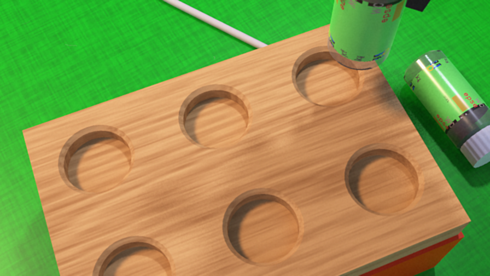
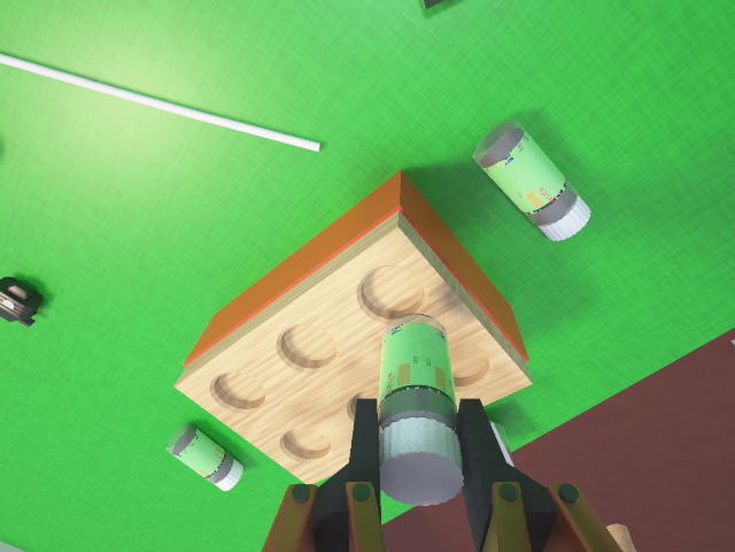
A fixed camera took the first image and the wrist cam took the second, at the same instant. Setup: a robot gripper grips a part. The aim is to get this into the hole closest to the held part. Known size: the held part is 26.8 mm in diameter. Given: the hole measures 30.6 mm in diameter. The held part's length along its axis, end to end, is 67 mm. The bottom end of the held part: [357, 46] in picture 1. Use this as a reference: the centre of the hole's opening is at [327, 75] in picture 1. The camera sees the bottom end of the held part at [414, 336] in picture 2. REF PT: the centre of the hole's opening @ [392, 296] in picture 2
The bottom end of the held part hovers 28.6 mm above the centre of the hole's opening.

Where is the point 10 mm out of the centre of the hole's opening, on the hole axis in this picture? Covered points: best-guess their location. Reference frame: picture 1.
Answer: [330, 63]

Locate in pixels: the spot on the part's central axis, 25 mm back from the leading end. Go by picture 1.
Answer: [367, 8]

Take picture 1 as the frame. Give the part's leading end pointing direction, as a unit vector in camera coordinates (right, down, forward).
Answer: [0.01, 0.47, 0.88]

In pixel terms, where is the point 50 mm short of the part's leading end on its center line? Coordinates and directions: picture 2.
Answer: [418, 432]

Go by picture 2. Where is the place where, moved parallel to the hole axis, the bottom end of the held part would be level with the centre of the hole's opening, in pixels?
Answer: [414, 298]

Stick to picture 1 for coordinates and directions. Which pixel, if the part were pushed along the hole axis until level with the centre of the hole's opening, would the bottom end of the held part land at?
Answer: [349, 82]

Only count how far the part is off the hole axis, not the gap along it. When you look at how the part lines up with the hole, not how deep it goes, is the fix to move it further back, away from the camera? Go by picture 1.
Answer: Yes

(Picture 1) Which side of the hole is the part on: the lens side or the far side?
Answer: the lens side

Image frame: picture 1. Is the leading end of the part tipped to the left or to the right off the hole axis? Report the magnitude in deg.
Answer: Left, 1 deg

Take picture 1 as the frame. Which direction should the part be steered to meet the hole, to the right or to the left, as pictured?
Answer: It should be steered to the left.

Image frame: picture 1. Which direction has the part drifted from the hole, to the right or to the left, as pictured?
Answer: It has drifted to the right.

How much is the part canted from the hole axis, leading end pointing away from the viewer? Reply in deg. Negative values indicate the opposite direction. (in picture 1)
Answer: -1
